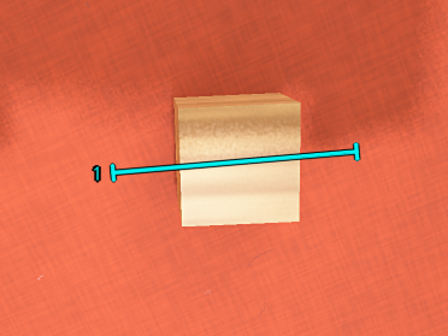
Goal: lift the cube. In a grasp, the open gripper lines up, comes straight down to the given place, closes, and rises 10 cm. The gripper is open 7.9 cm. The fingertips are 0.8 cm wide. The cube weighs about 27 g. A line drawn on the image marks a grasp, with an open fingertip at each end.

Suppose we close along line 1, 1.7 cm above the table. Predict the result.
It's held firmly, and lifts cleanly.
